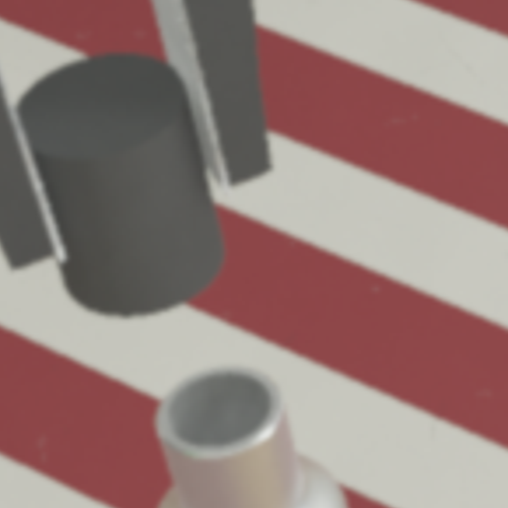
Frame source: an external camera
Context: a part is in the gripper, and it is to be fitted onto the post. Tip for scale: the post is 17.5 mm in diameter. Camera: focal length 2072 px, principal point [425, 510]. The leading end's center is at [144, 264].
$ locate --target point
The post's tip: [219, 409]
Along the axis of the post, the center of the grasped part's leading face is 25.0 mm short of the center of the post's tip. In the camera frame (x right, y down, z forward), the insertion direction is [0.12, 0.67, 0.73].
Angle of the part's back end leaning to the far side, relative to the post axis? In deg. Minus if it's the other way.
+1
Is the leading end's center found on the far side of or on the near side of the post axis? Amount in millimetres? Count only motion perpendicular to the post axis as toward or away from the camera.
far side, 2.9 mm
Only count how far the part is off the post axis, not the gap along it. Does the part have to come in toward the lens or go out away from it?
in
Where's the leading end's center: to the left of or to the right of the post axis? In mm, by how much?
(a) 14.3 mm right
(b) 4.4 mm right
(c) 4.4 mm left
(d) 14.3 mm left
c
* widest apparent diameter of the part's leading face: 166 px
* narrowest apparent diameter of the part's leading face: 103 px
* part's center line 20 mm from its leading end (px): [108, 136]
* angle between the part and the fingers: 1°
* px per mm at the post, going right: 7.4
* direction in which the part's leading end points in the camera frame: [0.12, 0.68, 0.72]
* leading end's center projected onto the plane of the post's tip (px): [184, 403]
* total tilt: 1°
